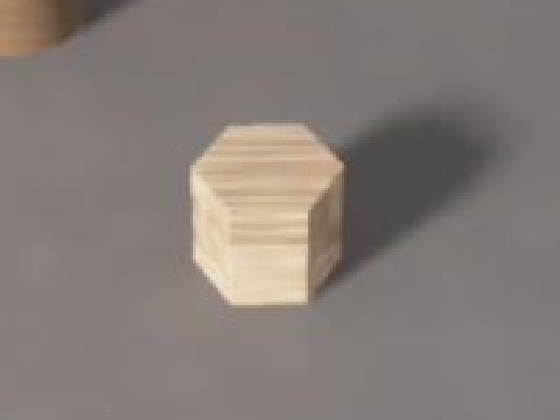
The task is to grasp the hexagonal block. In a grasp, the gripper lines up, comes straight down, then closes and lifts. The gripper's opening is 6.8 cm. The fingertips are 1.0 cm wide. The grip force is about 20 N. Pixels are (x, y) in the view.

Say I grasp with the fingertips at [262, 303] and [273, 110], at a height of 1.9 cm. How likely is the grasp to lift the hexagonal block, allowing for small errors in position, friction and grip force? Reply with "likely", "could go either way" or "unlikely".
likely
